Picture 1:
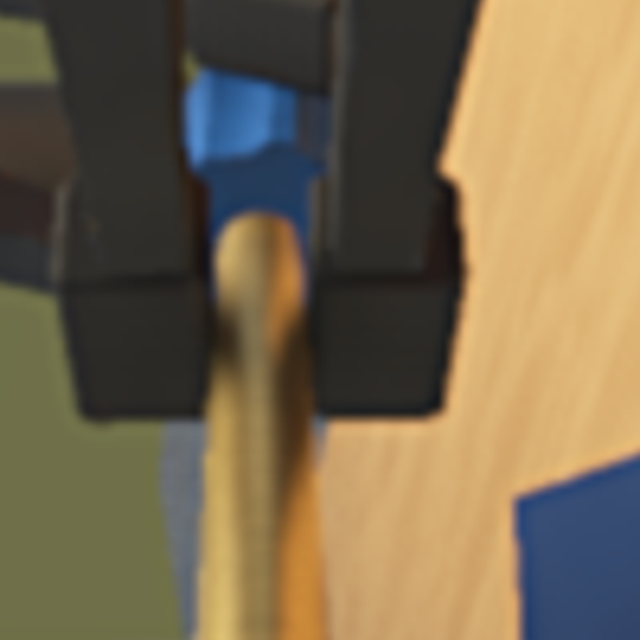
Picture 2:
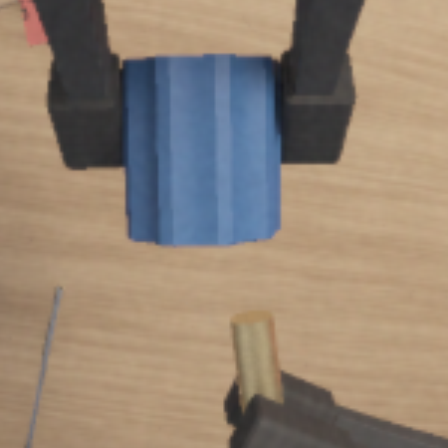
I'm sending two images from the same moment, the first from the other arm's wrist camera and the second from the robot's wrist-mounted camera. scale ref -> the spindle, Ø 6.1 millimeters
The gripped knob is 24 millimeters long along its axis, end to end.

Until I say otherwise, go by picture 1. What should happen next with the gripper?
Tilt the gripped knob's tail end 6 deg further from the camera, pivoting on its leading end. Shift the gripped knob 0.7 mm to the left and 5.1 mm nearer to the camera. Then slide it straight on.
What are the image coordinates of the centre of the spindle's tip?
(260, 253)
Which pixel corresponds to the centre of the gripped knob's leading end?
(269, 261)
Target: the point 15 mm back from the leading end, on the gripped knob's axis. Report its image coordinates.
(271, 190)
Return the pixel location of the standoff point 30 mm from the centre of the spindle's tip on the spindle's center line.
(260, 144)
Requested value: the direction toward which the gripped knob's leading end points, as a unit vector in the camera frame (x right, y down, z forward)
[0.07, 0.57, -0.82]
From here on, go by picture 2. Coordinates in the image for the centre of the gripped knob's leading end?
(203, 233)
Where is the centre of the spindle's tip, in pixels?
(251, 317)
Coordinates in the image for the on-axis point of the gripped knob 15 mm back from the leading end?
(200, 122)
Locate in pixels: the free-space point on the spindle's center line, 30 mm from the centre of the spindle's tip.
(224, 100)
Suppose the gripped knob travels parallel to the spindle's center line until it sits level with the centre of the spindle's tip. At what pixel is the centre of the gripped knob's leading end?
(214, 320)
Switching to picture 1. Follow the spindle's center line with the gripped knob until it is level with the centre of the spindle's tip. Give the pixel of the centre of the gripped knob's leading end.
(270, 317)
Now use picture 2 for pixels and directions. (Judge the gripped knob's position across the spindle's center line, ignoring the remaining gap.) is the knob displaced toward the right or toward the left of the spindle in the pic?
toward the left
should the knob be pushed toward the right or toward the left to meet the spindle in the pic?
toward the right
